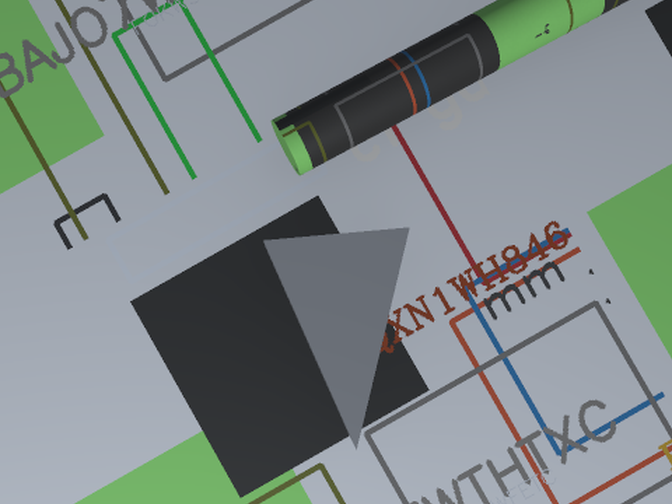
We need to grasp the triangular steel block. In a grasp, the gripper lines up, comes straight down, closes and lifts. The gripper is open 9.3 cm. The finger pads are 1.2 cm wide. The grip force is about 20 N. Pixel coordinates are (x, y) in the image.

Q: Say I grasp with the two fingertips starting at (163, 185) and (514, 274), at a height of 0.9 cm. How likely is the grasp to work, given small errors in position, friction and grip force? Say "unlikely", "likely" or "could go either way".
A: could go either way
